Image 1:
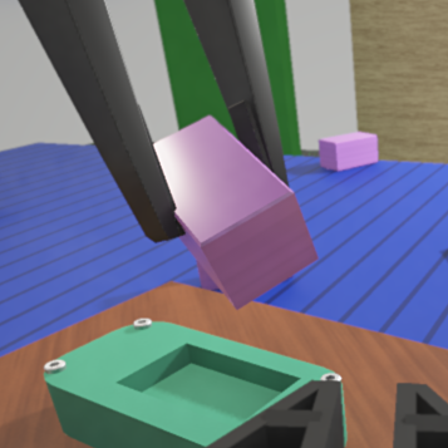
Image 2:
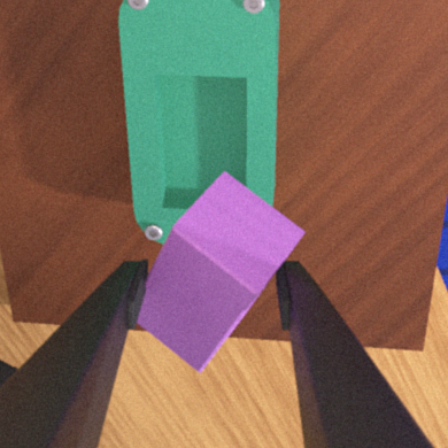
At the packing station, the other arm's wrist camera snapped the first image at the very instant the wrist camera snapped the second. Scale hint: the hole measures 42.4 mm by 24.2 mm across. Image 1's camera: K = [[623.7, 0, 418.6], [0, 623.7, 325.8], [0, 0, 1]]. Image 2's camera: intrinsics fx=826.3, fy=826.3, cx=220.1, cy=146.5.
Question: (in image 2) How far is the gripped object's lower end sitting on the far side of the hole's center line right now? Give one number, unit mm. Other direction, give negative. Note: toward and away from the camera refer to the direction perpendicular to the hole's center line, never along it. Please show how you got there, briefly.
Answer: Image 2: leading end at (236, 246), hole at (202, 146)
Image 1: leading end at (239, 241), hole at (208, 380)
Let g be the gap along the axis, d the offset away from image 2's camera, and s the offset to the right in image 2
s ≈ 13.6 mm
In image 2 it looks 21.1 mm out along the axis: 0.53 g + 0.85 d - 0.05 s = 21.1
In image 1 it looks 32.1 mm out along the axis: 0.87 g - 0.44 d + 0.23 s = 32.1
Solving: g = 35.2 mm, d = 3.7 mm
So: +3.7
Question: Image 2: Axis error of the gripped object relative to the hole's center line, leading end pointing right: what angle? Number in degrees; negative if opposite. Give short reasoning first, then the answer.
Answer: Leading end at (236, 246)
20 mm back along its center line: (189, 302)
If it were straight, that would be at (227, 303)
The difference has a component of 36.6 px left
At about 4.56 px/mm, that's 36.6 / 4.56 = 8.0 mm
Its back end leans asin(8.0 / 20) = 24° that way, so its leading end points right
So: +24
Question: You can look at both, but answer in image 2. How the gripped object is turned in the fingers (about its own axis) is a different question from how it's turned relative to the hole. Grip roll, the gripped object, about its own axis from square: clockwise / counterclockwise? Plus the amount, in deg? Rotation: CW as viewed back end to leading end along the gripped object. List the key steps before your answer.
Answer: Across its leading end, its midline runs from (201, 220) to (271, 274)
Square in the fingers, that would run from (198, 230) to (274, 263)
So it's rolled about 22° clockwise
So: Clockwise, 22°
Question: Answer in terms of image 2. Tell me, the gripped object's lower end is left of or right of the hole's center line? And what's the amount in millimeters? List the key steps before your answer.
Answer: Leading end at (236, 246), hole at (202, 146)
Gap along the axis ≈ 35.3 mm
Pushed straight in, it lands at (248, 167)
Its miss has a component of 49.7 px right
Scale that way ≈ 3.66 px/mm
Offset = 49.7 / 3.66 = 13.6 mm
So: Right, 13.6 mm
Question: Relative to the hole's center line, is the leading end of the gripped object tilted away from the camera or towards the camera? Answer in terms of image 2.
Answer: Towards
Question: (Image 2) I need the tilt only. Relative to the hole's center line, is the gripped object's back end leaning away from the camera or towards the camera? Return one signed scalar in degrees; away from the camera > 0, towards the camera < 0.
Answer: +12
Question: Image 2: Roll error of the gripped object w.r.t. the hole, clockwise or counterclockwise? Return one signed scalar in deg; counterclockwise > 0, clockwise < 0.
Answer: -25
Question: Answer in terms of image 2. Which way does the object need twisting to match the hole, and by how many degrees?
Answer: Counterclockwise, 25°
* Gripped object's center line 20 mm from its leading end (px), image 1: (207, 177)
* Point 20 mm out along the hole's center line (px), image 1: (194, 311)
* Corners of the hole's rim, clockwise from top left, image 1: (115, 382), (186, 343), (301, 378), (235, 427)
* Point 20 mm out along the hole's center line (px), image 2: (191, 186)
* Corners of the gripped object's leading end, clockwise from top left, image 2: (227, 172), (303, 230), (244, 311), (178, 260)
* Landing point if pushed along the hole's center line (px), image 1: (259, 363)
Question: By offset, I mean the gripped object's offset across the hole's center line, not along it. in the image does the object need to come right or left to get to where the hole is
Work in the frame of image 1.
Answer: left
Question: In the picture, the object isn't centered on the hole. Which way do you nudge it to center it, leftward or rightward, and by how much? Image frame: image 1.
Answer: Leftward, 13.6 mm
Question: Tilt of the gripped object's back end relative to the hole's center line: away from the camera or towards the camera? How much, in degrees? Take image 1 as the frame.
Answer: Towards, 22°
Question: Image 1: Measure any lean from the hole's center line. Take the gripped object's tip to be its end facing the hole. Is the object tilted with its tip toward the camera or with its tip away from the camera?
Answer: It's tilted 22° with its tip away from the camera.
